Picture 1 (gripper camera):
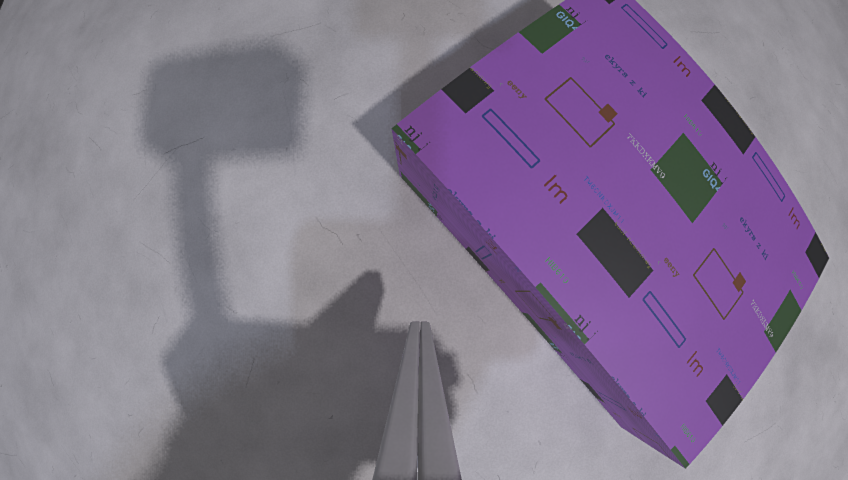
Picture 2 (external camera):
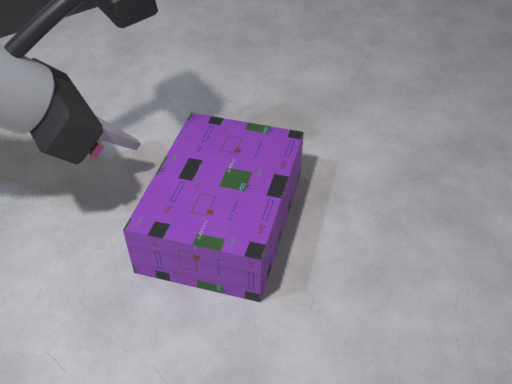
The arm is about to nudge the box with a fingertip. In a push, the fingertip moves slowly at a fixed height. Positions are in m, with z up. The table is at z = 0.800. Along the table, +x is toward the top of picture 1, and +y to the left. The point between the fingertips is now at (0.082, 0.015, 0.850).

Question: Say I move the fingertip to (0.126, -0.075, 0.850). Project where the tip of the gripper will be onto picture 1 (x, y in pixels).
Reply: (671, 194)

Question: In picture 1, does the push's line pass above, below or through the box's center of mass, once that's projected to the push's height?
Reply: Through it

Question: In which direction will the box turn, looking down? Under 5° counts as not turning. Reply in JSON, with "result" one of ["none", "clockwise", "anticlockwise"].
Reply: {"result": "none"}
